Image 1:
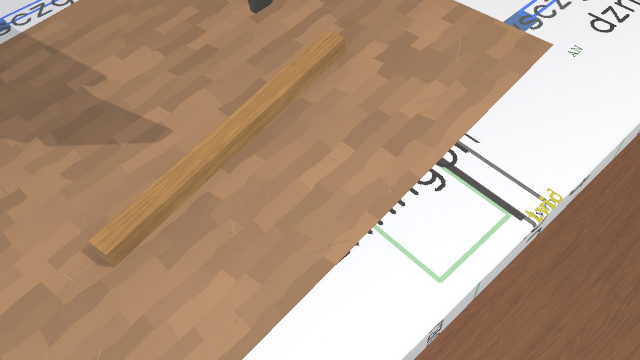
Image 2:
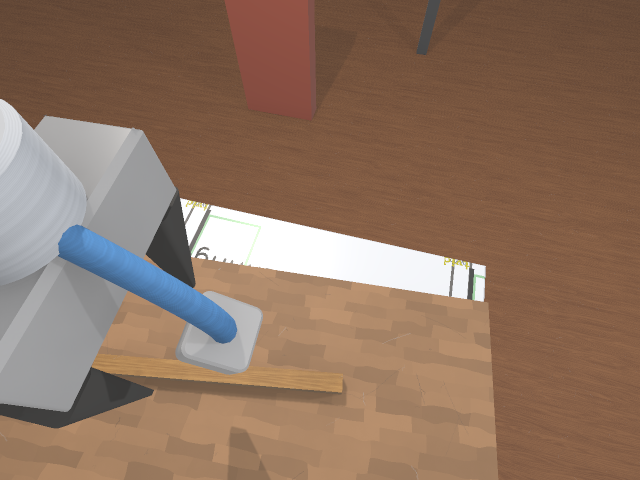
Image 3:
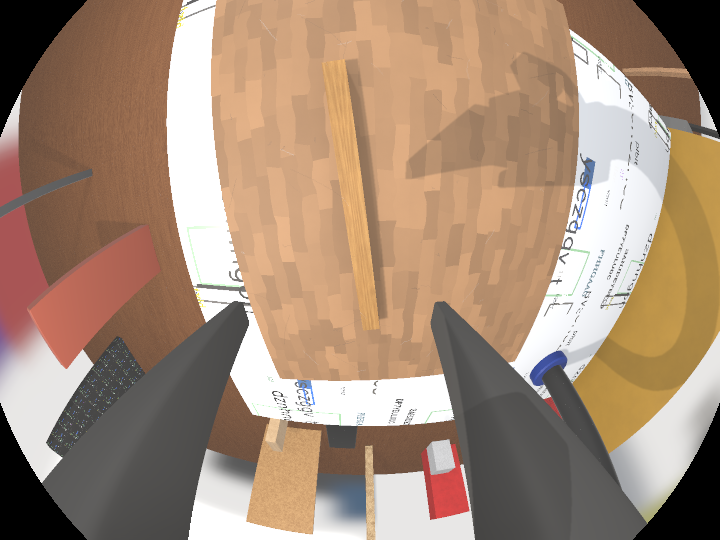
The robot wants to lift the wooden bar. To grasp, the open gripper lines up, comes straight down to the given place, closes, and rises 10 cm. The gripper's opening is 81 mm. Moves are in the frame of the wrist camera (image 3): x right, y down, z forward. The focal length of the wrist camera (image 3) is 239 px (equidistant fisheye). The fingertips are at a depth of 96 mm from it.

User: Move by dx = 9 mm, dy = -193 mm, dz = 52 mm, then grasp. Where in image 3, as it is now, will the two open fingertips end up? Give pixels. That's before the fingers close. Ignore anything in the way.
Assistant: (311, 65) and (406, 65)

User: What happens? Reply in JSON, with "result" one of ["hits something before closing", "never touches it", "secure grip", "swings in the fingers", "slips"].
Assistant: {"result": "secure grip"}

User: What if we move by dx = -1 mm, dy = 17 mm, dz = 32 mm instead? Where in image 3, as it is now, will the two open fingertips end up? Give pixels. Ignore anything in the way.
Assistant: (271, 331) and (413, 332)

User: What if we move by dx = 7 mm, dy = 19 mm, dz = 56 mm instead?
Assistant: (295, 327) and (417, 326)

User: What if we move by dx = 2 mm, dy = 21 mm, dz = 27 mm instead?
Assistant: (273, 341) and (420, 342)

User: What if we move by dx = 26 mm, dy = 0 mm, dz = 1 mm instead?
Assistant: (301, 314) and (483, 309)
